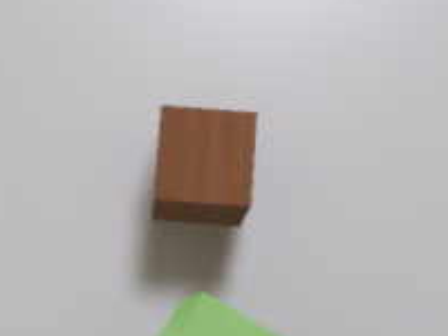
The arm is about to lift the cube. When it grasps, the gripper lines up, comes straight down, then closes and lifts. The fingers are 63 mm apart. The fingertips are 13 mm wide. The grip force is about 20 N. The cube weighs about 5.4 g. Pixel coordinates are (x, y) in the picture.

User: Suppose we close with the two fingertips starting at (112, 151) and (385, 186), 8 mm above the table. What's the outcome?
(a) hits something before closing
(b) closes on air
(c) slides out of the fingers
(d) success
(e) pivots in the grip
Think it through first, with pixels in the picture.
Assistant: Way in: clear.
The fingers overlap it by 13 mm from their tips.
Width at the pads: 20 mm
Once gripped, the pads press on it head-on.
Weight: about 5.4 g
Center of mass: (202, 168), 2 mm horizontally from the middle of where it's gripped
The pads can hold that.
Answer: d
